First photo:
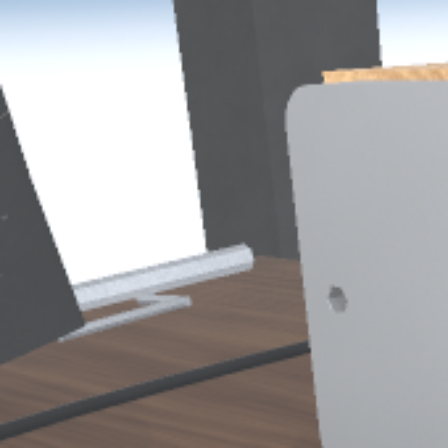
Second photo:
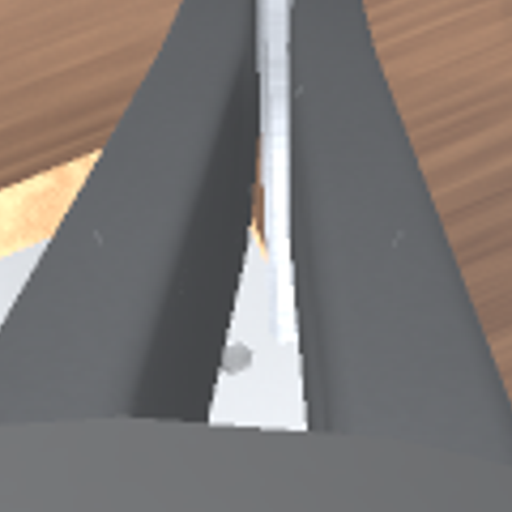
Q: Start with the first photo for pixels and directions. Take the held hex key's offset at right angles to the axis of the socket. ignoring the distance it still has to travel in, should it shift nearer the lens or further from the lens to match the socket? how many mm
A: nearer the lens, 4.0 mm

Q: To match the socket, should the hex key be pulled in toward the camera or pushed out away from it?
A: Pulled in

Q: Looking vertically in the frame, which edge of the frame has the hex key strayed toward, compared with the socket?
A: The top edge

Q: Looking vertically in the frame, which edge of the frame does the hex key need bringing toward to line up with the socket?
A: The bottom edge

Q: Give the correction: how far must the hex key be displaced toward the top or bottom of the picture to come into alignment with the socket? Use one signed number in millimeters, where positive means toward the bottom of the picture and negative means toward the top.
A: +8.7 mm

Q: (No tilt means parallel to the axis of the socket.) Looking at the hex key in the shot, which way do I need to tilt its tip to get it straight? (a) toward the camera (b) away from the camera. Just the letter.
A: b

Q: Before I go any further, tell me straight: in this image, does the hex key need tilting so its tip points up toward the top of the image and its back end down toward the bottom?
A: No

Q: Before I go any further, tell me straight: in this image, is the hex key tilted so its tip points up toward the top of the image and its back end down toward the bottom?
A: Yes

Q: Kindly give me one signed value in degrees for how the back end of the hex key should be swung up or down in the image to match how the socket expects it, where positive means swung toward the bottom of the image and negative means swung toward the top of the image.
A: -3°
